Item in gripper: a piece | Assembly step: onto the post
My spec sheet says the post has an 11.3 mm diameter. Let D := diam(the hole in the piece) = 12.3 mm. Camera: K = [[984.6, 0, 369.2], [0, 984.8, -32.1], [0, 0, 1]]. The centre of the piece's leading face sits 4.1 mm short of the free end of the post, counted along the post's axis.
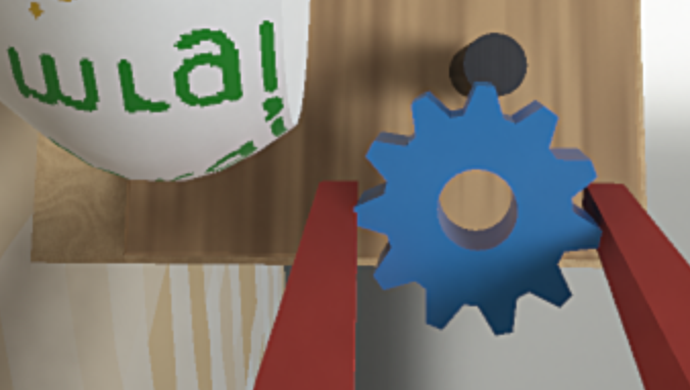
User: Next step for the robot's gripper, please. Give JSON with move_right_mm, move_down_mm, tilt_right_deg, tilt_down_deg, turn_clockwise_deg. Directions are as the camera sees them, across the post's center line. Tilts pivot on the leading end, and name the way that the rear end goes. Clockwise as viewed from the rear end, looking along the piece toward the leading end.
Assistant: {"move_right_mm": 4.5, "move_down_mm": -22.2, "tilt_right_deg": 5, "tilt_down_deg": -4, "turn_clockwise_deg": 0}
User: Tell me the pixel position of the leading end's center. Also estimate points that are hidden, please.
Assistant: (475, 193)
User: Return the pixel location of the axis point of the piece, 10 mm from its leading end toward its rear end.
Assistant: (476, 203)
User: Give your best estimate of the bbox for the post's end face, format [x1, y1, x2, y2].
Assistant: [464, 33, 527, 96]
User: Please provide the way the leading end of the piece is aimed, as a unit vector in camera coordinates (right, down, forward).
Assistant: [0.08, 0.07, 0.99]
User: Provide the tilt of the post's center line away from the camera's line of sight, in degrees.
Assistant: 8 degrees
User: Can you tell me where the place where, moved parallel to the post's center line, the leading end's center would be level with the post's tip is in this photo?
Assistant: (472, 191)
